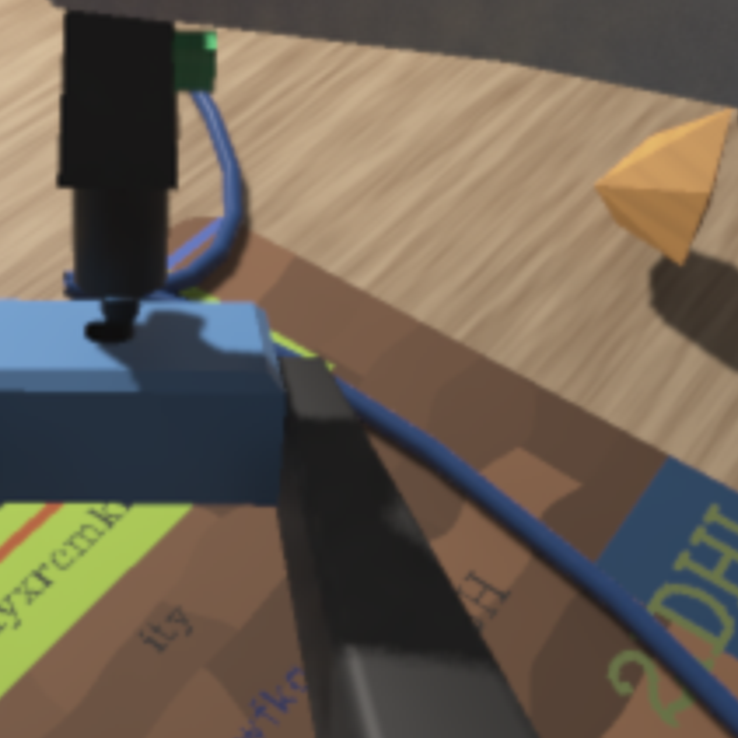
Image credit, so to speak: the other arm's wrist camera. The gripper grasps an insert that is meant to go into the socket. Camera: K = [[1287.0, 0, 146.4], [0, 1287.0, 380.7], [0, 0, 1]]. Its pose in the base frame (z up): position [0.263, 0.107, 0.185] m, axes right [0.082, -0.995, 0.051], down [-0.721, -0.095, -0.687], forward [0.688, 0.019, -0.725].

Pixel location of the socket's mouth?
[109, 331]
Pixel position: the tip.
[120, 312]
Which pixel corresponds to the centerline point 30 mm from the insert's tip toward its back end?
[121, 71]
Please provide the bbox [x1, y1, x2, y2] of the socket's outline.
[84, 319, 133, 343]
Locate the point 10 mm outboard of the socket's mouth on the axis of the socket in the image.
[109, 250]
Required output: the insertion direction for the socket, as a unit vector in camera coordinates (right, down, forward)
[-0.02, 0.91, 0.41]
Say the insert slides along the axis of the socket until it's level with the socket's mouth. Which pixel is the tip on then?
[120, 326]
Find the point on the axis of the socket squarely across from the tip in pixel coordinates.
[109, 317]
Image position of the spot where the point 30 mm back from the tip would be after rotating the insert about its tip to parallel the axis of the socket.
[122, 57]
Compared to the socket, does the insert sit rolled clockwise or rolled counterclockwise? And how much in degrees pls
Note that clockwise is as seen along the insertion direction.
Unclear from this view: probably between 27 deg clockwise and 3 deg counterclockwise. A closer look or another angle would help.
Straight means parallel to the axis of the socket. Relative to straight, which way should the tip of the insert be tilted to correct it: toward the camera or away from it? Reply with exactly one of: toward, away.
toward
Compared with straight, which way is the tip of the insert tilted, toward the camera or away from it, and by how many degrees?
Away from the camera, 11°
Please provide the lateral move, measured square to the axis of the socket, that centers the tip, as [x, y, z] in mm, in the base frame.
[-1.7, 1.2, 0.6]
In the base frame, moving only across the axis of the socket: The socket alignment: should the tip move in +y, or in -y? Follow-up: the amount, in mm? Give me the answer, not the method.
+y, 1 mm
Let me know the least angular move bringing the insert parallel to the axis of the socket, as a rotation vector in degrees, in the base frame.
[-1, 11, 0]
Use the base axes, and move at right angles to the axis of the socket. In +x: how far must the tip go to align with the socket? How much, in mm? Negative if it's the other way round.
-2
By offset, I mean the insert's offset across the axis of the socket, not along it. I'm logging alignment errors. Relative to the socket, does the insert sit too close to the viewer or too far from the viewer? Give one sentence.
It sits too far from the viewer.
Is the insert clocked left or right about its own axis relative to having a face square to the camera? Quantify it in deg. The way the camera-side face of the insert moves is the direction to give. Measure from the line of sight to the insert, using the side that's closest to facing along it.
Unclear from this view: somewhere between 10 deg left and 19 deg right. I'd look again from closer, or from another side.
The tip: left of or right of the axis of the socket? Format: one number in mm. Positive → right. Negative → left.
1
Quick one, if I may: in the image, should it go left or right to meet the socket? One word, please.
left
